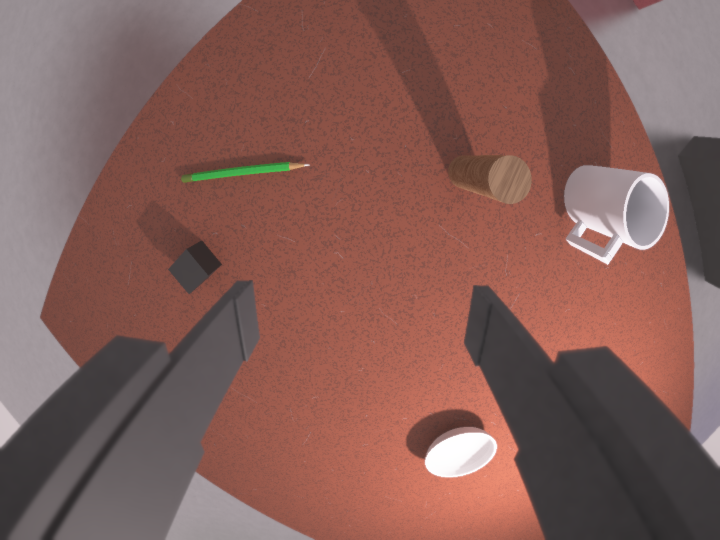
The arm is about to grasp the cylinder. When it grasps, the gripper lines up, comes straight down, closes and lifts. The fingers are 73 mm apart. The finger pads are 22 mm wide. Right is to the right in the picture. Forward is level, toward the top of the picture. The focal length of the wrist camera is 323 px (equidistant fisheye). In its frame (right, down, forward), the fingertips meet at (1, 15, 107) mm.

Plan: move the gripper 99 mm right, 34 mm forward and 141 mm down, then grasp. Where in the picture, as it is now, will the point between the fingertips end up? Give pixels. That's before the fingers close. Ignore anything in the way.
(494, 186)

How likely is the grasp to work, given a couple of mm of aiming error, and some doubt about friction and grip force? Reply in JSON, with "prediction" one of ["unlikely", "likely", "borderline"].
{"prediction": "likely"}
